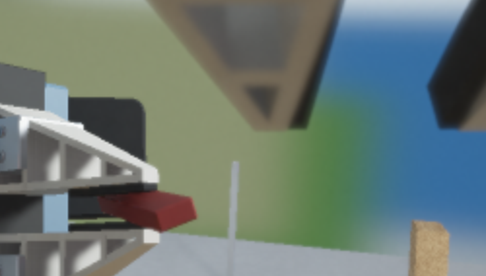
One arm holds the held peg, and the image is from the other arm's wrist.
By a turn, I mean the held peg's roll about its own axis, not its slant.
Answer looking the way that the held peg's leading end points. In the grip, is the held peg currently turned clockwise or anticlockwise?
Clockwise
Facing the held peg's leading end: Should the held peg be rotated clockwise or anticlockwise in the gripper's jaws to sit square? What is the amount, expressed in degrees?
19 degrees clockwise
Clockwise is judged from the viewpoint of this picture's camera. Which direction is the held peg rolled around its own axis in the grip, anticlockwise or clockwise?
Anticlockwise
